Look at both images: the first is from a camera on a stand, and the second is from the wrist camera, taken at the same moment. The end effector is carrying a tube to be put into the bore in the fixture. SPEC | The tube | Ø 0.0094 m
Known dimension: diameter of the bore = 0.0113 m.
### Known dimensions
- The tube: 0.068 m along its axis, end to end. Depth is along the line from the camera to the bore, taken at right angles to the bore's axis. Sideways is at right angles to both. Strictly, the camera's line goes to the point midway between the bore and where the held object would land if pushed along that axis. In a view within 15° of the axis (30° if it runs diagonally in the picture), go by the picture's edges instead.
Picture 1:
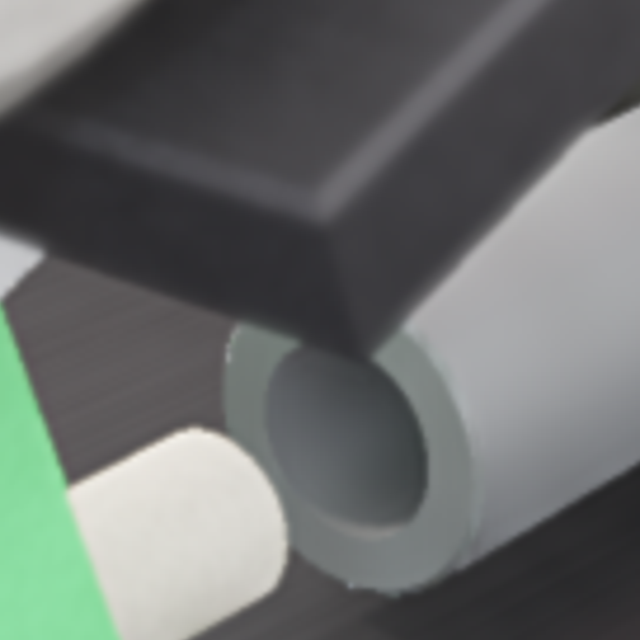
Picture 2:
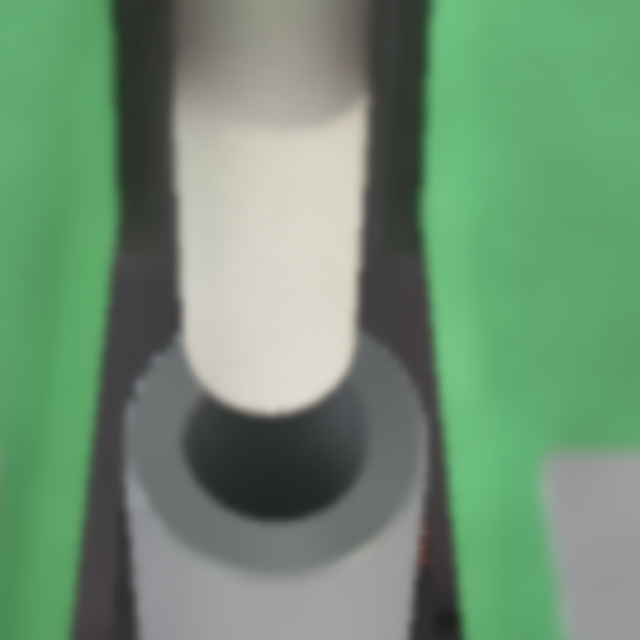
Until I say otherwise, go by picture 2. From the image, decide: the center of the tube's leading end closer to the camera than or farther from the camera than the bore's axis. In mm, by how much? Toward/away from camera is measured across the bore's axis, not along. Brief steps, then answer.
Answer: Picture 2: tip at (269, 334), bore at (275, 433)
Picture 1: tip at (216, 516), bore at (345, 439)
Let g be the gap along the axis, d the offset away from picture 2's camera, and s the offset to the right in picture 2
s ≈ -0.4 mm
In picture 2 it looks 5.2 mm out along the axis: 0.47 g + 0.88 d = 5.2
In picture 1 it looks 7.7 mm out along the axis: 0.72 g + 0.43 d + 0.54 s = 7.7
Solving: g = 11.0 mm, d = 0.1 mm
Answer: 0.1 mm farther
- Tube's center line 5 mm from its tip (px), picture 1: (151, 552)
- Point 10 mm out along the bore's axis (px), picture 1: (223, 506)
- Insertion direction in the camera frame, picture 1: [0.67, -0.32, 0.67]
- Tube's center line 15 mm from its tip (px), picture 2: (270, 179)
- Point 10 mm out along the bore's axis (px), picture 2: (276, 345)
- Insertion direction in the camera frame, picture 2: [0.01, 0.71, 0.70]
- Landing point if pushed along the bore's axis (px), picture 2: (268, 432)
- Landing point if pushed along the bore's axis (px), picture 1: (351, 442)
